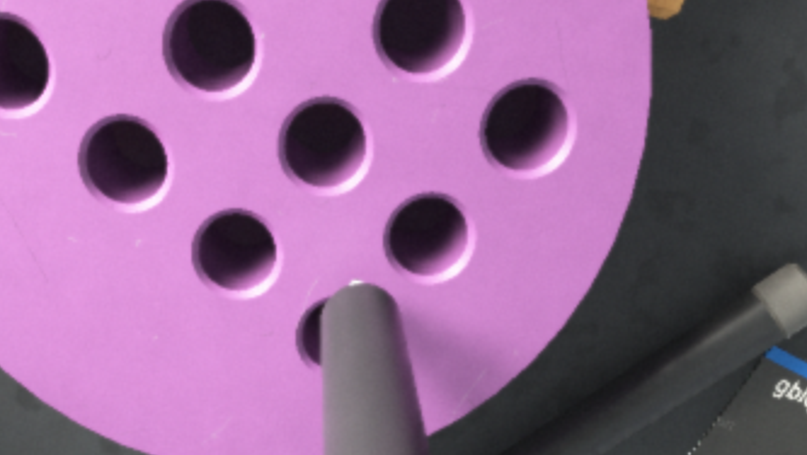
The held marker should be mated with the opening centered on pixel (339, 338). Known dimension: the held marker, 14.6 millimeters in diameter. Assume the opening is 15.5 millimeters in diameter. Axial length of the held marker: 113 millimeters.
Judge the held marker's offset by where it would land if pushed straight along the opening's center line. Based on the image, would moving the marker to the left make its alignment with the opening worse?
No
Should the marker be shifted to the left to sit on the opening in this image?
Yes
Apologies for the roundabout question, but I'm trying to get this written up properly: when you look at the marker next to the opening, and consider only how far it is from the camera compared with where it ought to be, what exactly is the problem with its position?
It's too close to the camera
